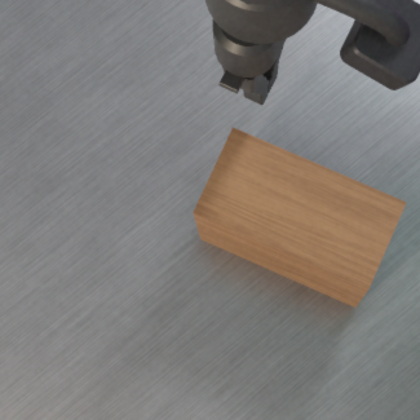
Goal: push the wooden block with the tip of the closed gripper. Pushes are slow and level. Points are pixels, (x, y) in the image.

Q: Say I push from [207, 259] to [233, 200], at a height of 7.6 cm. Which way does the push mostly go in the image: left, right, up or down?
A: up

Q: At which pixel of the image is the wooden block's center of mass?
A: [297, 221]

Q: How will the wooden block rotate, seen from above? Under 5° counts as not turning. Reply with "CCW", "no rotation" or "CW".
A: CW
